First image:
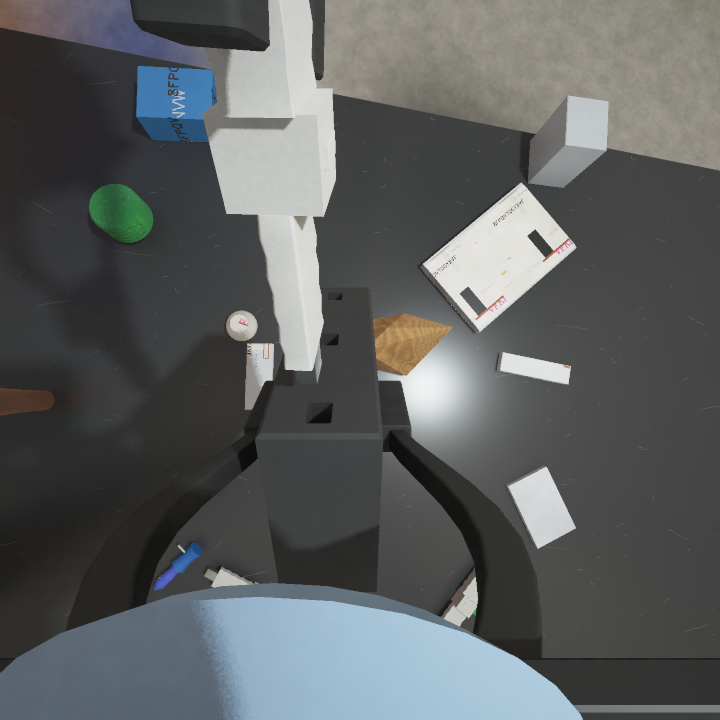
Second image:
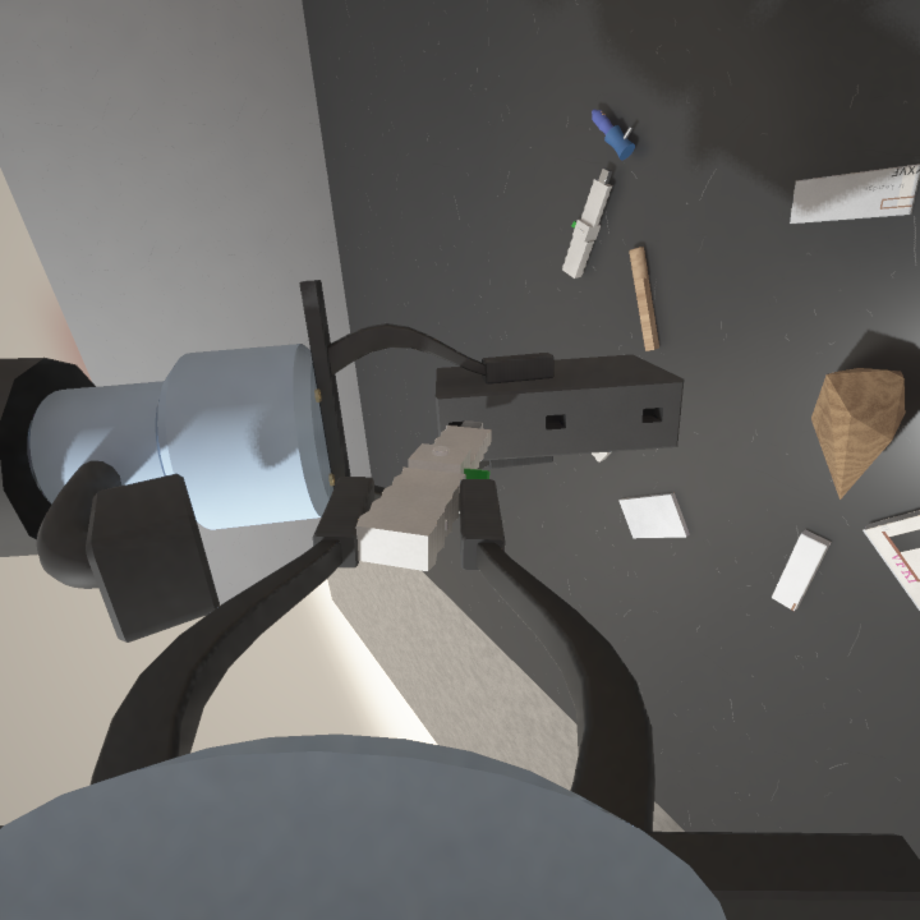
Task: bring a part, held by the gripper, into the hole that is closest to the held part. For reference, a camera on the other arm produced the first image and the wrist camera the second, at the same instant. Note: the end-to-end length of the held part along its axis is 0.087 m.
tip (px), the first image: (309, 373)
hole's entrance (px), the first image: (319, 412)
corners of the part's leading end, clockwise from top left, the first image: (301, 362), (321, 363), (317, 385), (296, 384)
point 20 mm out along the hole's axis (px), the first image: (314, 333)
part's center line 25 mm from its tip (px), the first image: (296, 281)
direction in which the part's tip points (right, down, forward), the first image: [0.01, 0.71, 0.71]
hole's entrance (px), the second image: (459, 428)
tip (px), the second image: (473, 427)
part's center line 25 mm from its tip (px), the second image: (458, 450)
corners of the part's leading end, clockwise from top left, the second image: (464, 420), (483, 421), (482, 434), (464, 432)
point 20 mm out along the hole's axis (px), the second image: (460, 446)
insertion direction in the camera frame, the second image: [-0.03, -0.36, 0.93]
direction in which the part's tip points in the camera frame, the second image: [0.23, -0.36, 0.90]
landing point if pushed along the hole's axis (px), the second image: (472, 421)
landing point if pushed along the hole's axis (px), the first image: (311, 399)
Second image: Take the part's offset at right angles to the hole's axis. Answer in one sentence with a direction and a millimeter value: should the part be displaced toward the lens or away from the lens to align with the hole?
It should be displaced 2.0 mm away from the lens.
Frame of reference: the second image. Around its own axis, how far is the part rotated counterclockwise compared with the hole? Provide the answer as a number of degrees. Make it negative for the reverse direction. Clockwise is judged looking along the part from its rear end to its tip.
-5
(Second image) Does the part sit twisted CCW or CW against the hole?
It sits twisted 5° CW.
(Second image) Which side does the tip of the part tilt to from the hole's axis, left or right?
right
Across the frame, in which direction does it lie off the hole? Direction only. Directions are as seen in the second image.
right
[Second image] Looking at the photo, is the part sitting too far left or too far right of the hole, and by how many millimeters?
Too far right, 5.5 mm
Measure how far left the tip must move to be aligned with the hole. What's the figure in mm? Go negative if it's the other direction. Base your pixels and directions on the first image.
-1.7
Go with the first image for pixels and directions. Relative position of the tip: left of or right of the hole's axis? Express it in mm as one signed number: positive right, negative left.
-1.7
